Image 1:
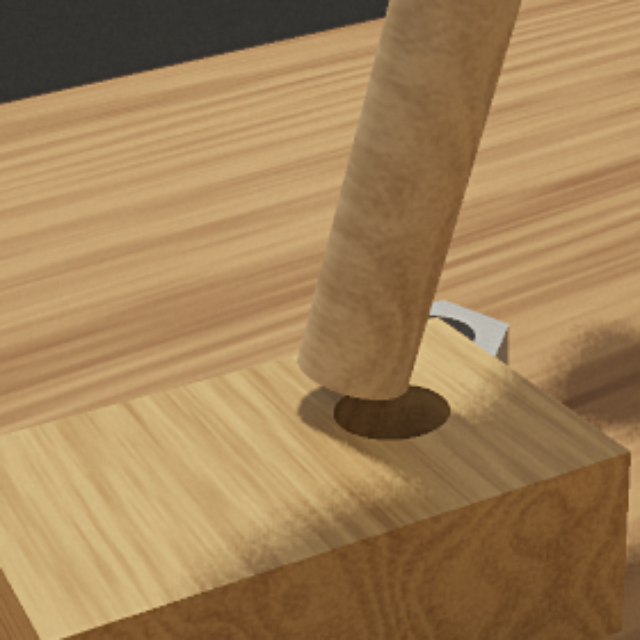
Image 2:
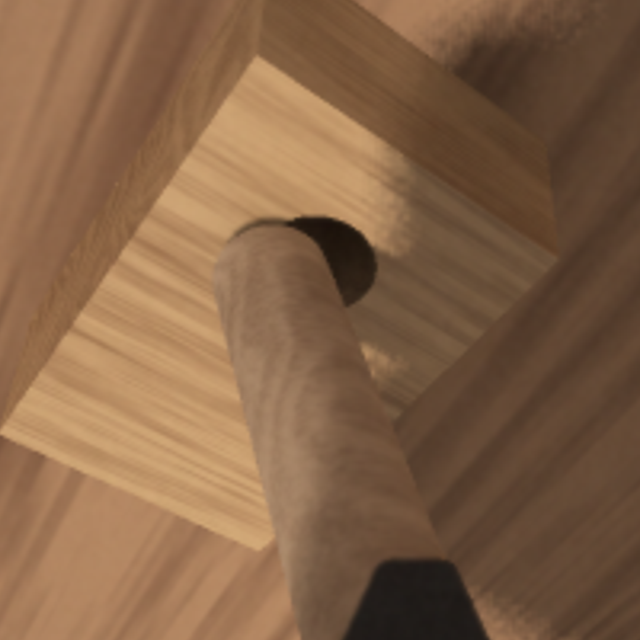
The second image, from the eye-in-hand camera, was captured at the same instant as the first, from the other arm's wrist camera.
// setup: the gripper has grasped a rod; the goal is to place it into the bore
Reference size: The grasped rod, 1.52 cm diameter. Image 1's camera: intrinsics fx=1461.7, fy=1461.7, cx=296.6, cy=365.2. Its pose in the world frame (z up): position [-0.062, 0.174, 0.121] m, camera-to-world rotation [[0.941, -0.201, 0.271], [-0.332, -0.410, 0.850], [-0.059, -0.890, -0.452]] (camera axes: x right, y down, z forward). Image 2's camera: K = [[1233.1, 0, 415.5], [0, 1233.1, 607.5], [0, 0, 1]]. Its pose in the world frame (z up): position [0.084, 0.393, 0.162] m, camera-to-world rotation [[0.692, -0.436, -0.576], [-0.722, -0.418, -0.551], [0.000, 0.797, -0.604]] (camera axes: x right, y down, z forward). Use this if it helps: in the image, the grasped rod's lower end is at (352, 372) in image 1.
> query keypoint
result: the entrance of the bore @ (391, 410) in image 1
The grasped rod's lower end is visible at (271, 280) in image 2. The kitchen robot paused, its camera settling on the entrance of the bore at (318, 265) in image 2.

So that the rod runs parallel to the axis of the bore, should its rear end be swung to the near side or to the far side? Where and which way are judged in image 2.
Far side
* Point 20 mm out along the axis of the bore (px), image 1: (386, 271)
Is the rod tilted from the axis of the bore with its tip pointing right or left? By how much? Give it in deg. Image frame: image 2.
12° left
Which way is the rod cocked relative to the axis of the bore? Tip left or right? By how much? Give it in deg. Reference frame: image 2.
12° left
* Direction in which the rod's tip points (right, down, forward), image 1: [-0.23, 0.88, 0.41]
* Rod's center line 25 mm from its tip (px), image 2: (304, 384)
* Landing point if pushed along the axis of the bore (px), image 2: (273, 259)
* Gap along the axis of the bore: 4 mm
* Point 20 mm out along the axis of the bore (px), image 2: (310, 368)
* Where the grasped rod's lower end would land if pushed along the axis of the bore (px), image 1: (354, 400)
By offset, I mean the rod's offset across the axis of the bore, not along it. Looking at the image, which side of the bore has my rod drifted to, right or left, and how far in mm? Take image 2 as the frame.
Left, 6 mm
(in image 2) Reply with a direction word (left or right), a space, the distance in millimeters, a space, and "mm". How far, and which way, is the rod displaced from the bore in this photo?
left 6 mm
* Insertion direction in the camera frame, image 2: [0.00, -0.80, 0.60]
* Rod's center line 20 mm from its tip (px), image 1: (391, 233)
